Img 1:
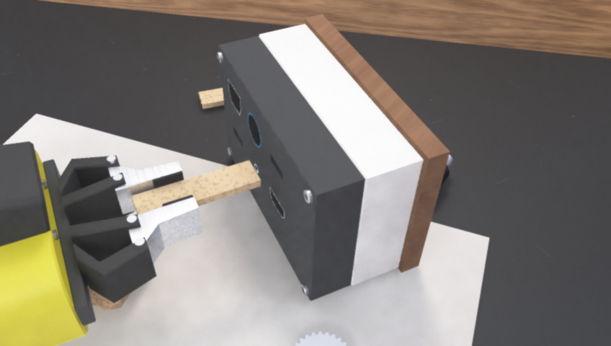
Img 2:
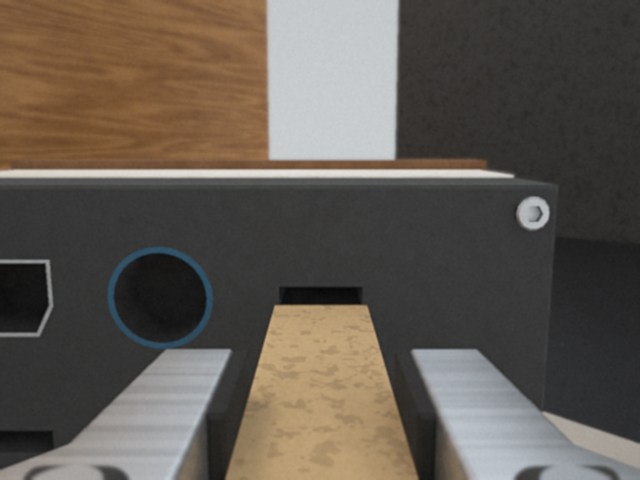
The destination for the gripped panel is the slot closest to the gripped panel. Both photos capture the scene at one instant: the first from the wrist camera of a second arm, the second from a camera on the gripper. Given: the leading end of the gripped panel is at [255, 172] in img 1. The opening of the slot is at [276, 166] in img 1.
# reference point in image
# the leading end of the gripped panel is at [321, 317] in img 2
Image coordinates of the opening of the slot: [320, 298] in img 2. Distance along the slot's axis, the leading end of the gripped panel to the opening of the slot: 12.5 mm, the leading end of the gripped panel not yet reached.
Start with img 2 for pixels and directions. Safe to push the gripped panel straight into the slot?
Yes. It's lined up and straight, so push it straight in.
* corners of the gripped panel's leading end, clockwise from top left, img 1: [249, 160], [260, 180], [261, 186], [249, 166]
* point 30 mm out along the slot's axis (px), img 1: [224, 182]
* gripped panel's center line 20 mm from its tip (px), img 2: [321, 358]
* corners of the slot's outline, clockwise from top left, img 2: [278, 286], [362, 286], [362, 310], [279, 310]
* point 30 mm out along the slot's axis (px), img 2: [320, 351]
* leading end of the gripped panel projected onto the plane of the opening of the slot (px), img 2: [321, 298]
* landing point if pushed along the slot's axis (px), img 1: [276, 166]
